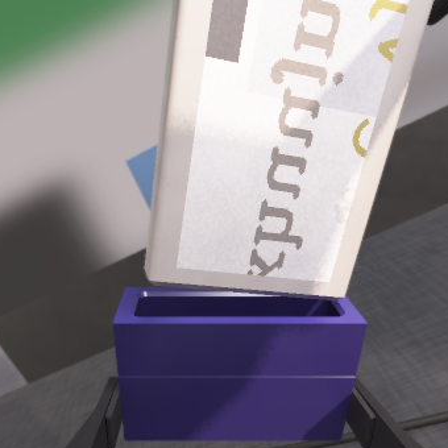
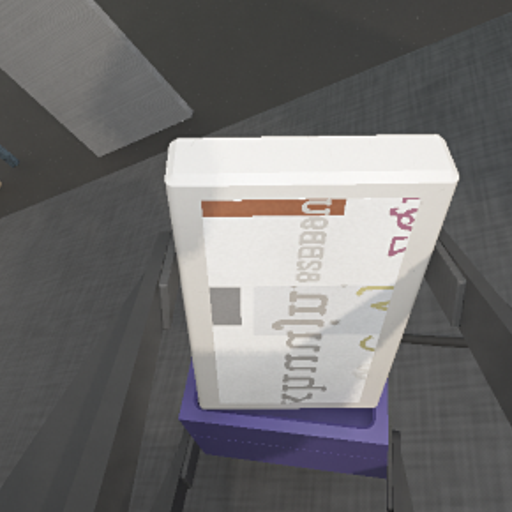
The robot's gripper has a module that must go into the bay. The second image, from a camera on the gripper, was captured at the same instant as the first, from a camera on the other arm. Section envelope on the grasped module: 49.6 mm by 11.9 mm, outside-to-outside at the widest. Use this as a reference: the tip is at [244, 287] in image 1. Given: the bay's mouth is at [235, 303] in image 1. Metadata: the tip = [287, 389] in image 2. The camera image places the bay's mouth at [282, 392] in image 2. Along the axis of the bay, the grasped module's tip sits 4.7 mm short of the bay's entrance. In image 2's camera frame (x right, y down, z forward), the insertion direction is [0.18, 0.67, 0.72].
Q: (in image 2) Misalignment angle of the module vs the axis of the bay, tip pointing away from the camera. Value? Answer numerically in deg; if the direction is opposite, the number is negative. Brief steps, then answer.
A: Tip at [287, 389]
50 mm back along its center line: [296, 290]
If it were straight, that would be at [261, 306]
The difference has a component of 5.7 px away from the camera
At about 4.08 px/mm, that's 5.7 / 4.08 = 1.4 mm
Its tail end leans asin(1.4 / 50) = 2° that way, so its tip points toward the camera
So: -2

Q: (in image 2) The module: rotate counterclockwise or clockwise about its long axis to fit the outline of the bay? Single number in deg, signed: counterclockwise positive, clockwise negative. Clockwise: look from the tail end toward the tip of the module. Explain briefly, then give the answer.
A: Across its tip, its midline runs from [205, 390] to [369, 388]
Matched to the bay, that would run from [207, 376] to [370, 402]
So it's rolled about 10° counterclockwise
So: -10

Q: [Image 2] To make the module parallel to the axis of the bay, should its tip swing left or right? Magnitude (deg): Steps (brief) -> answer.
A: Tip at [287, 389]
50 mm back along its center line: [296, 290]
If it were straight, that would be at [261, 306]
The difference has a component of 38.4 px right
At about 4.5 px/mm, that's 38.4 / 4.5 = 8.5 mm
Its tail end leans asin(8.5 / 50) = 10° that way, so its tip points left
So: right, 10 degrees

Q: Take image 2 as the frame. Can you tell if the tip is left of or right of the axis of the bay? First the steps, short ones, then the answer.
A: Tip at [287, 389], bay at [282, 392]
Gap along the axis ≈ 4.7 mm
Pushed straight in, it lands at [288, 395]
Its miss has a component of 4.9 px right
Scale that way ≈ 3.43 px/mm
Offset = 4.9 / 3.43 = 1.4 mm
So: right

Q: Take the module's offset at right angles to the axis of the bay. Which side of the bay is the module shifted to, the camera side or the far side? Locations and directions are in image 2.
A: The camera side, 1.4 mm.

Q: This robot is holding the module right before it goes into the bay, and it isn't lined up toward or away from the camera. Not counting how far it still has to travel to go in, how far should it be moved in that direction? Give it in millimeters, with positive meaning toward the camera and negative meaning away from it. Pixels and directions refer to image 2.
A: -1.4 mm

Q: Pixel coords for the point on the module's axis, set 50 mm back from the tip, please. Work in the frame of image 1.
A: [291, 54]

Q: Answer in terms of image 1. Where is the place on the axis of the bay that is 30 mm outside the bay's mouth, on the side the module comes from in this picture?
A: [242, 180]

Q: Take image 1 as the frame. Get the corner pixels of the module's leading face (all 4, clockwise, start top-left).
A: [149, 273], [321, 289], [337, 301], [153, 285]

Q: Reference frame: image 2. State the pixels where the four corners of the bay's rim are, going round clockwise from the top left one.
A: [203, 361], [372, 377], [372, 426], [194, 406]

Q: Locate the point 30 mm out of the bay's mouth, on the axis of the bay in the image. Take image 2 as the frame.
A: [268, 349]

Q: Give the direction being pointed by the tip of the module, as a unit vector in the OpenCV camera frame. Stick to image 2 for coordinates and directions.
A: [0.02, 0.73, 0.69]

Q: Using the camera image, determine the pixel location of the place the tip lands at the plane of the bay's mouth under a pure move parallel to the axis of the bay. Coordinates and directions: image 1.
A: [243, 304]
